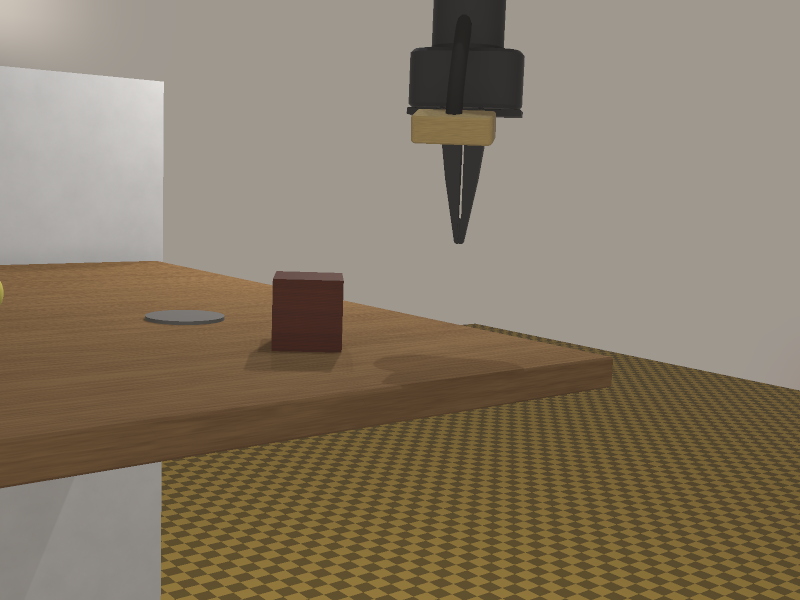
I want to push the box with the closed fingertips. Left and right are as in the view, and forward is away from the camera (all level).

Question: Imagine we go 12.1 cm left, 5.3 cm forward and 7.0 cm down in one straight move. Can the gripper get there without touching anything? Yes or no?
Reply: No
